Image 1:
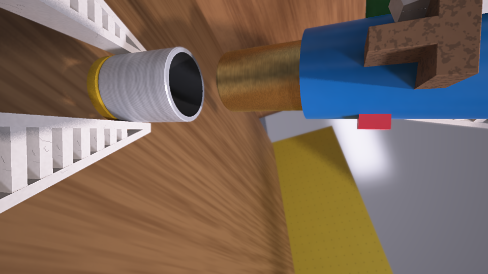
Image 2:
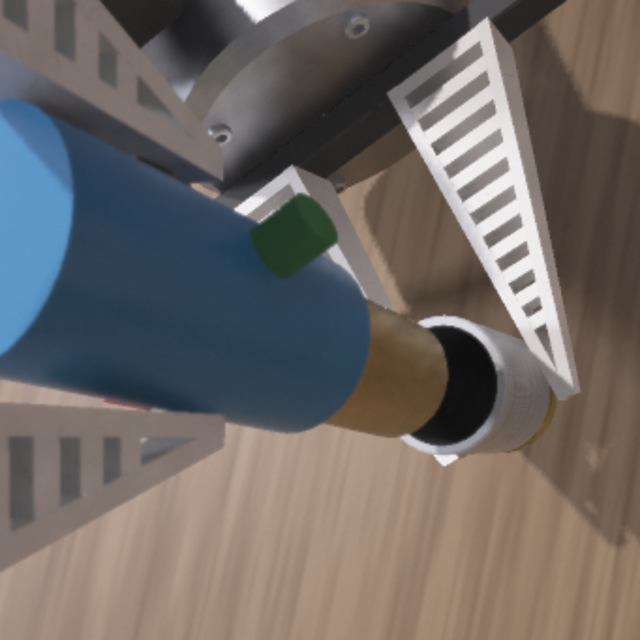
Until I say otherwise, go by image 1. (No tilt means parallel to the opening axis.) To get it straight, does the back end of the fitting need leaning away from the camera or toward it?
Away from the camera

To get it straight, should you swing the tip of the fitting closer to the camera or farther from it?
closer
